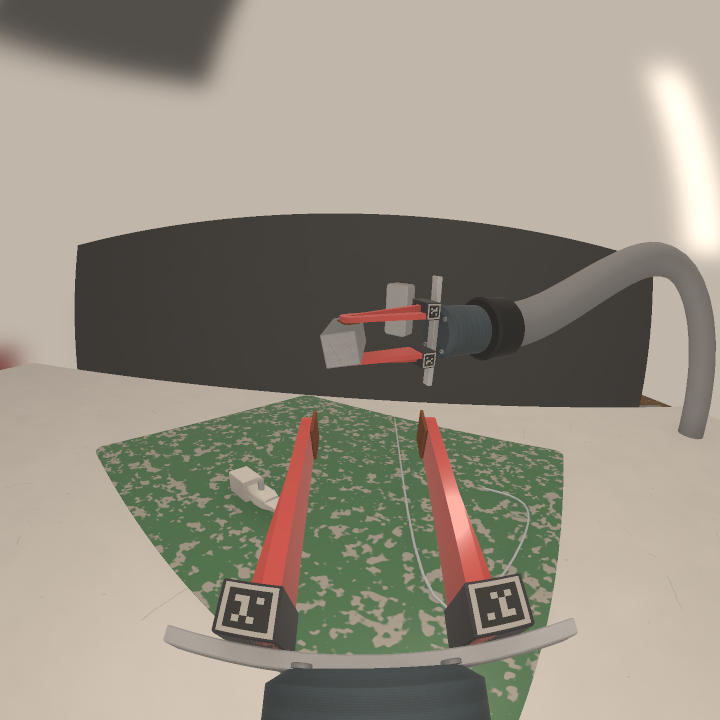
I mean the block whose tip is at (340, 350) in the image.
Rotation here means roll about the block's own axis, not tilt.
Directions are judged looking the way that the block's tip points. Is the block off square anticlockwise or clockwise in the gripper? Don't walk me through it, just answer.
clockwise

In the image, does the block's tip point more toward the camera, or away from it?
toward

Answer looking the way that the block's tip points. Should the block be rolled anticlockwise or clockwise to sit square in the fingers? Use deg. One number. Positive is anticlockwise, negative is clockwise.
11.1

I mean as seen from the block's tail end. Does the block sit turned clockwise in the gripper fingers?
yes
